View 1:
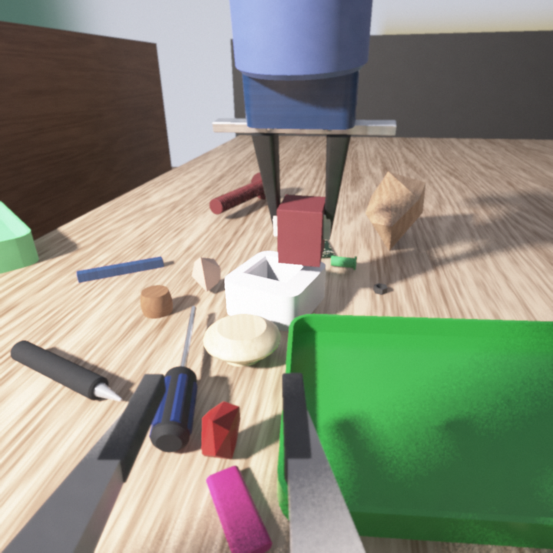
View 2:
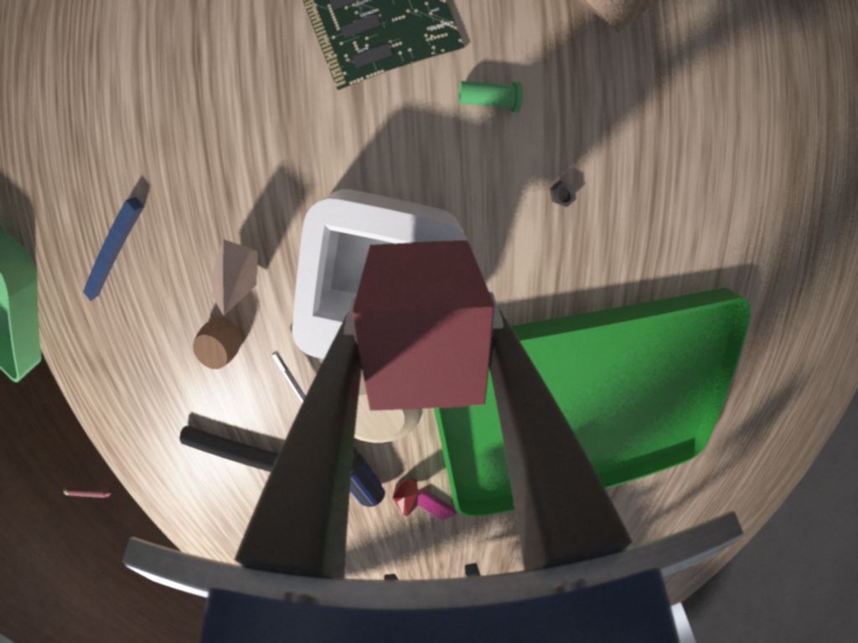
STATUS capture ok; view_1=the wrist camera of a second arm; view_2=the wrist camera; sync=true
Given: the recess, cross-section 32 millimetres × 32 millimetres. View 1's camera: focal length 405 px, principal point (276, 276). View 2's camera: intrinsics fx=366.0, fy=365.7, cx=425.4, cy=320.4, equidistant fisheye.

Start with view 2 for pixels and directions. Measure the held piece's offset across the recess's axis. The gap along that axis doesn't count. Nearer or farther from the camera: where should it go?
farther

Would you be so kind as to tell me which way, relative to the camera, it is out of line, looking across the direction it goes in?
Toward the camera

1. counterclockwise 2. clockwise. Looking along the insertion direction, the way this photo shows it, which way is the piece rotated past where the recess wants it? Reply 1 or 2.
1

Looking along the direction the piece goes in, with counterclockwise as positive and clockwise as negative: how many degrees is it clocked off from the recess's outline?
16°

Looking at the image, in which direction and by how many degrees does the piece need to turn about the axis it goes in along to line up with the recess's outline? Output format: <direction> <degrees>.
clockwise 16

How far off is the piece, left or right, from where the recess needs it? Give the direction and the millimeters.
18.6 mm right

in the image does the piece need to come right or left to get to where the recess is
left

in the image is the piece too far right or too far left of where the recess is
too far right

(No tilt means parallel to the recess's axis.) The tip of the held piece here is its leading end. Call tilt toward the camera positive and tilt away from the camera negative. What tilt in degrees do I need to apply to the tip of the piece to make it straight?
-5°

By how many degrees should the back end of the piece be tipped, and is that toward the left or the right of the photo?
2°, toward the left.

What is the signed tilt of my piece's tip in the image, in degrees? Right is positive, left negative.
-2°
